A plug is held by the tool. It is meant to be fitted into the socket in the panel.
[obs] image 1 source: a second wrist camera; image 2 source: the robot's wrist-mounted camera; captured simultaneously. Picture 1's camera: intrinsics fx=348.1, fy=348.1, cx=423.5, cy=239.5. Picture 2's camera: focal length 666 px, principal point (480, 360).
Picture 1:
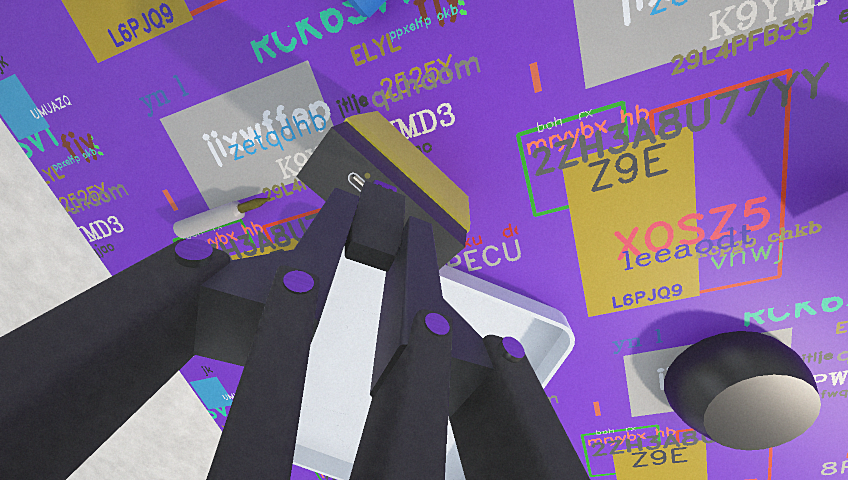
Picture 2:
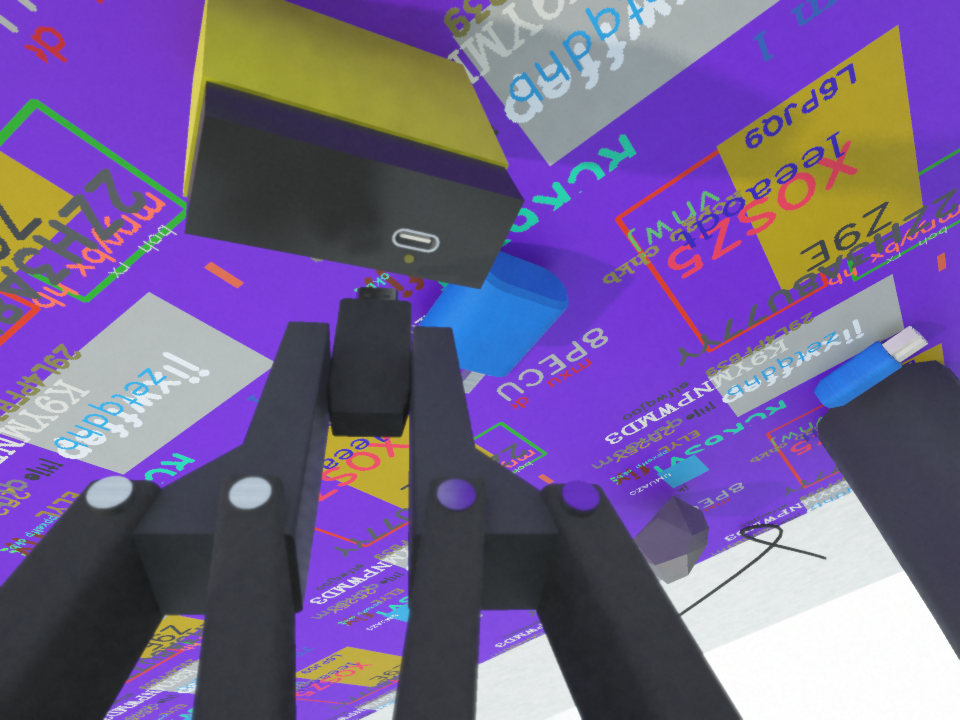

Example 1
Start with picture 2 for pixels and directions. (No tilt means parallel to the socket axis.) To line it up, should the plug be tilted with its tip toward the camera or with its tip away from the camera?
Tilt it 7° with its tip toward the camera.
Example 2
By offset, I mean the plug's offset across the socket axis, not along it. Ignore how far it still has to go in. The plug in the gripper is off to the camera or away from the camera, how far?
Away from the camera, 3.9 mm.
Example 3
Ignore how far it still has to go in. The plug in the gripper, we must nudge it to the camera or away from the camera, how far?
To the camera, 3.9 mm.
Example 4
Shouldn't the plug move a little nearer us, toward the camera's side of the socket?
Yes
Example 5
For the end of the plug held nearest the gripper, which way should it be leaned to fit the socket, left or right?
right
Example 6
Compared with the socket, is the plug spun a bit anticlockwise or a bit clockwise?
anticlockwise
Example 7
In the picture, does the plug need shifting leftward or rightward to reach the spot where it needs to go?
It needs shifting rightward.
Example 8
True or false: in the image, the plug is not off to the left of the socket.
False
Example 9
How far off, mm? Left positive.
10.5 mm
